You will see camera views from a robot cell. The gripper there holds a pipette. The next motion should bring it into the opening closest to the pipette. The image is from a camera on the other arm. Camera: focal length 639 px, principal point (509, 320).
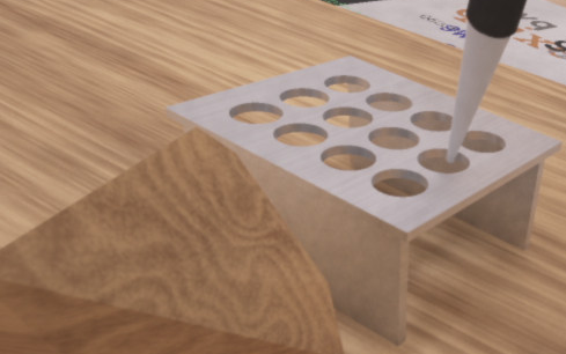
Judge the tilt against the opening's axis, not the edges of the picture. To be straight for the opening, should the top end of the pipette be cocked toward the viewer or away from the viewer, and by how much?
Away from the viewer, 12°
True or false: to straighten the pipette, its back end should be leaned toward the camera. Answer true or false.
false
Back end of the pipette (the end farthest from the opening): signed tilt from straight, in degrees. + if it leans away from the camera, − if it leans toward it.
-12°
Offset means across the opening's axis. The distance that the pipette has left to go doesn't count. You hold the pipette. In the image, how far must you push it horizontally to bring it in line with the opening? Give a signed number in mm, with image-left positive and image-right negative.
+1.6 mm
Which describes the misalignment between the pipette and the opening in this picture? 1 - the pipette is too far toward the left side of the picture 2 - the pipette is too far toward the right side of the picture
2
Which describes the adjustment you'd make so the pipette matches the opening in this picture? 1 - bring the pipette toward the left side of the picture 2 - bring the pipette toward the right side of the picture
1
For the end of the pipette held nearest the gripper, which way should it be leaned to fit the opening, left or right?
left
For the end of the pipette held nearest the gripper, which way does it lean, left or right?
right
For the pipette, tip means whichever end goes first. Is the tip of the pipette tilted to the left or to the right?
The tip is tilted to the left.
